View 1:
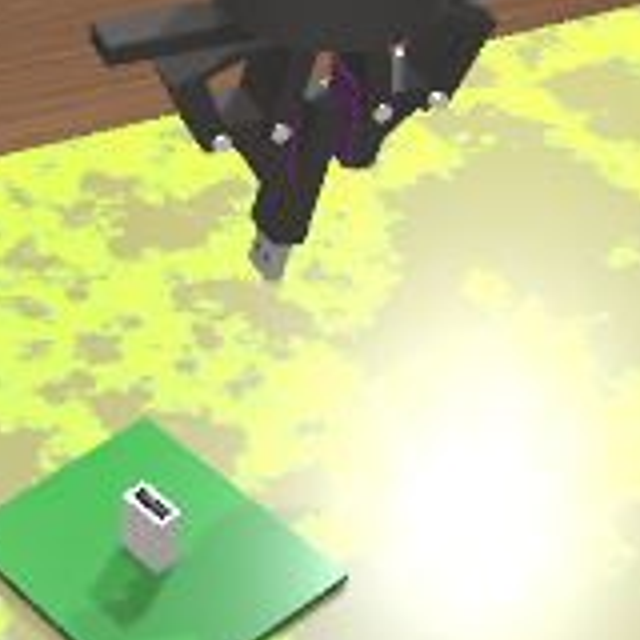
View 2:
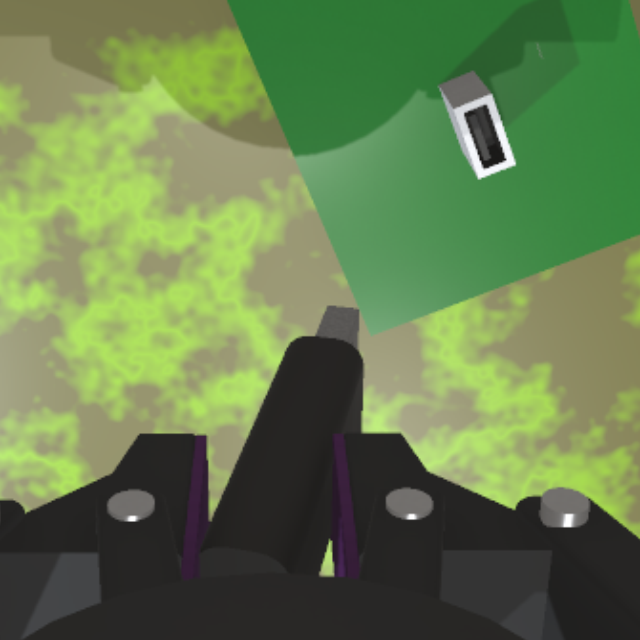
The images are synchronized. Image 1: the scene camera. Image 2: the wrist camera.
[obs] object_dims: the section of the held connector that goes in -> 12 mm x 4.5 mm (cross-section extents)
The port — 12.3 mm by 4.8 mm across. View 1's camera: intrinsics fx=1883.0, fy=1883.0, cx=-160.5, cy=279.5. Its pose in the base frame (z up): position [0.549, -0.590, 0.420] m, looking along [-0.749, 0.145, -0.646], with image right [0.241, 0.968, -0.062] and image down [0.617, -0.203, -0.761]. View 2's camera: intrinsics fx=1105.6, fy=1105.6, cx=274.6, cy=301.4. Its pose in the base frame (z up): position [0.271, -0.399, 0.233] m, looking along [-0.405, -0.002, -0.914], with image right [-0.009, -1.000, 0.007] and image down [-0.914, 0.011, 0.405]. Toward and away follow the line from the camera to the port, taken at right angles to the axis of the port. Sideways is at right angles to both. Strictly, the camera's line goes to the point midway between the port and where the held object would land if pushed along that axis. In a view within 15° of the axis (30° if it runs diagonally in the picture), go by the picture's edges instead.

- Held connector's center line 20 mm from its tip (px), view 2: [311, 427]
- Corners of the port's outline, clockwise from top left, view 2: [463, 113], [486, 103], [506, 160], [483, 169]
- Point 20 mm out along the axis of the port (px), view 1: [155, 453]
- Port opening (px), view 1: [152, 503]
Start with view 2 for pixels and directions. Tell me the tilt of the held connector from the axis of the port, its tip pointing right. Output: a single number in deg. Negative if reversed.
+16
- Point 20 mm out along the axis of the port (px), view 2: [505, 167]
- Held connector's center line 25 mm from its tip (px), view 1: [289, 186]
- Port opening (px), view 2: [485, 137]
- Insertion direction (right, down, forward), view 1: [0.06, 0.76, 0.65]
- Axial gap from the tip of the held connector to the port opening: 69.5 mm
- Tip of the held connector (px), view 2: [342, 342]
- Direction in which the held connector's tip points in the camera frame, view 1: [-0.16, 0.86, 0.49]
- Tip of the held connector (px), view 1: [263, 270]
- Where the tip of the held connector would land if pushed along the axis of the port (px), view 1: [243, 454]
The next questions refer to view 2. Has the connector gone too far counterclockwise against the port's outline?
No
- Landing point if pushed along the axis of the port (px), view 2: [320, 188]
